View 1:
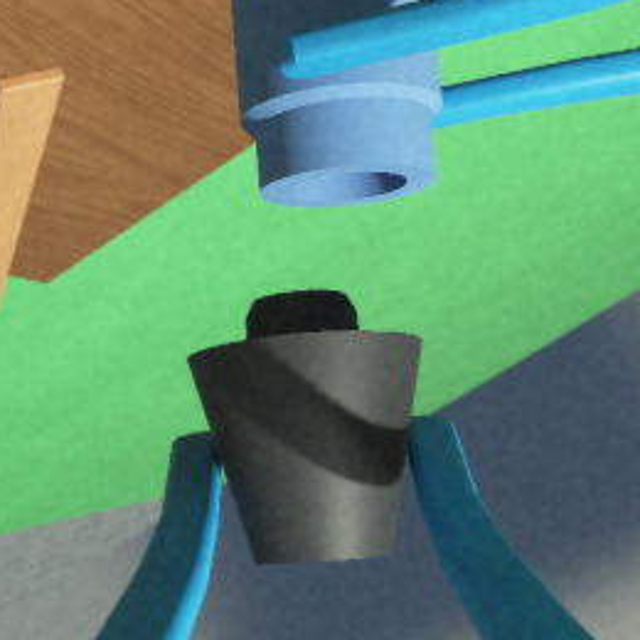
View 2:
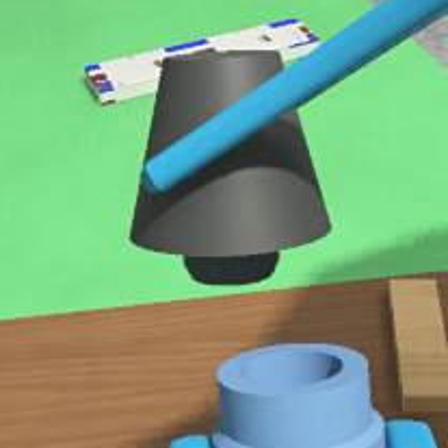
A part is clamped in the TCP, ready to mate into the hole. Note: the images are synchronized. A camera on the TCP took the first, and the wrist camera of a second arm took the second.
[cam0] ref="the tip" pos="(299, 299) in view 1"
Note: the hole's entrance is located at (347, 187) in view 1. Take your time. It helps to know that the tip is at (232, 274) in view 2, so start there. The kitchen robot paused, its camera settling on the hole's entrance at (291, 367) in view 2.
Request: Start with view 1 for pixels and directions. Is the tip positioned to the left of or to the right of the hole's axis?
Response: Left

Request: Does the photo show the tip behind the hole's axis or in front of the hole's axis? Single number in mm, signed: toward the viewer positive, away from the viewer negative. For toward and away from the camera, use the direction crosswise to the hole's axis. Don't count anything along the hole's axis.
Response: -8.4

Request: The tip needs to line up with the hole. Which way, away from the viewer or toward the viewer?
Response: Toward

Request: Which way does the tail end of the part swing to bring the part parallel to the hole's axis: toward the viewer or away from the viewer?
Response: Away

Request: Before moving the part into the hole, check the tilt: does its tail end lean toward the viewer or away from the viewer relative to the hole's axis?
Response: Toward
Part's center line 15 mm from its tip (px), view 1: (311, 431)
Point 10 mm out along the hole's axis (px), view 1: (355, 277)
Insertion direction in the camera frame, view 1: [-0.07, -0.98, 0.19]
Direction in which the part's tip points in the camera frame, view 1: [-0.07, -0.97, 0.24]
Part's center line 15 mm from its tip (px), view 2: (226, 163)
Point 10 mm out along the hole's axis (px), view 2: (285, 291)
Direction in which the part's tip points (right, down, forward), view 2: [0.06, 0.97, 0.23]
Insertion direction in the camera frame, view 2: [0.10, 0.97, 0.21]
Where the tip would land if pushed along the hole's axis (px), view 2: (239, 351)
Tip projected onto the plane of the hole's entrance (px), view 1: (291, 208)
